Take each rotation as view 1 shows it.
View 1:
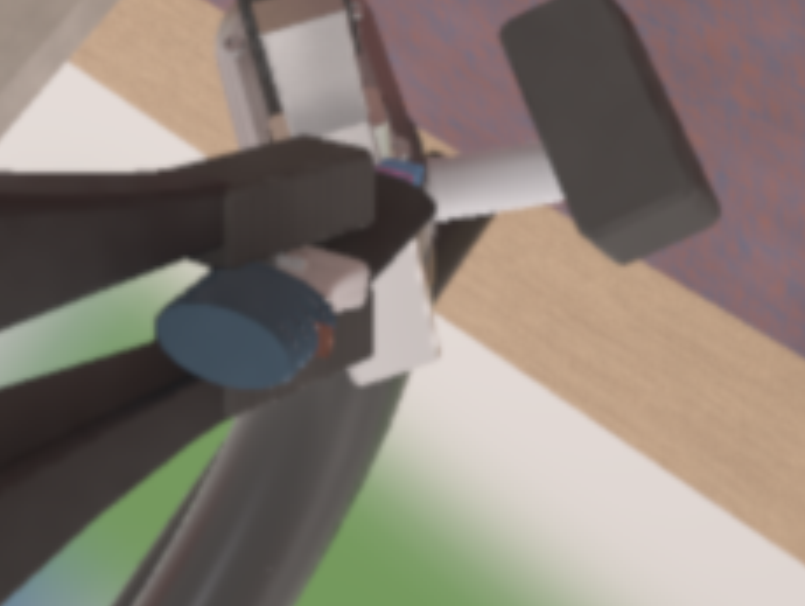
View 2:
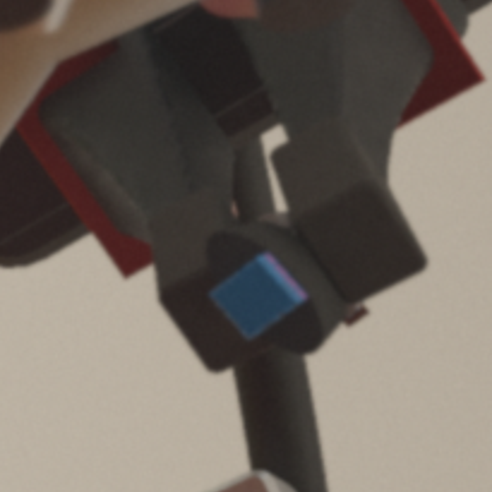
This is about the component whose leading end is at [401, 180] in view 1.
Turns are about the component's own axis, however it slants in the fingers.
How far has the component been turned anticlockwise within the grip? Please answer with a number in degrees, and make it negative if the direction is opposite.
-9.4
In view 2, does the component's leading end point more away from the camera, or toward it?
toward
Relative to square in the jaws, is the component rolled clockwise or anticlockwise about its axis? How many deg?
clockwise, 9.4 degrees
